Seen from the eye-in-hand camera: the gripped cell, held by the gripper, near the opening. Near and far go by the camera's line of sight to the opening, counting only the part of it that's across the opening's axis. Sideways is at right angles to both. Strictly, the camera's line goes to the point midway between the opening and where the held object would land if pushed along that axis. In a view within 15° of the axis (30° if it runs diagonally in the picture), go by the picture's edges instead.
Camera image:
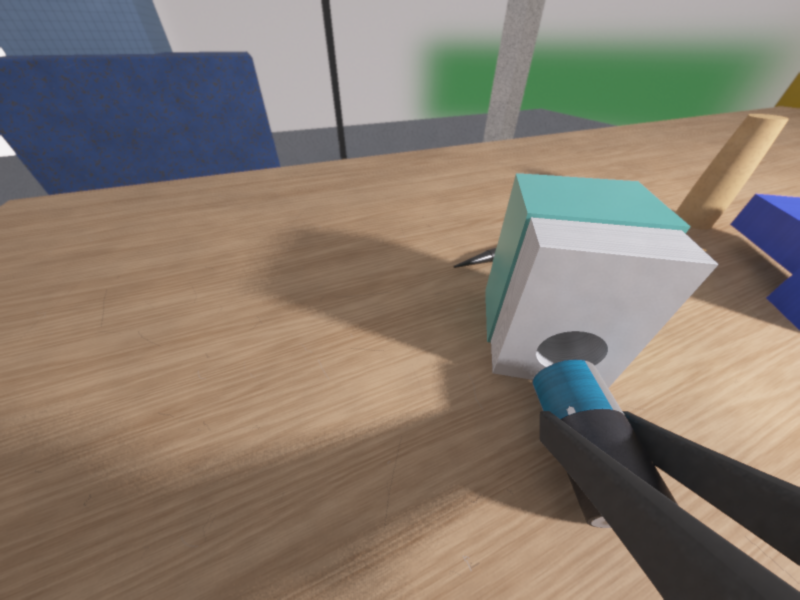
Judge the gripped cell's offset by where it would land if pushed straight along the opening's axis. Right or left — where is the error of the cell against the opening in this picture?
Left

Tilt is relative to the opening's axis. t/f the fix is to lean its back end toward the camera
true

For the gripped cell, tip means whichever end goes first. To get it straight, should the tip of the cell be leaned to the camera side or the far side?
Lean it 5° to the far side.

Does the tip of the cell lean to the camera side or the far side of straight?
It leans to the camera side, by 5°.

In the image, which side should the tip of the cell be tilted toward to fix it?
Right

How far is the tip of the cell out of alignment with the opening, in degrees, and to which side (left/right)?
10 degrees, left

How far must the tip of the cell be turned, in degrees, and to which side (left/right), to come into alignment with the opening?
10 degrees, right

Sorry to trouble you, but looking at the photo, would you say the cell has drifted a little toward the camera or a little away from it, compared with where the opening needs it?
away

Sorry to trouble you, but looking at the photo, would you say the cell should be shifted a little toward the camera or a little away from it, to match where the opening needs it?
toward
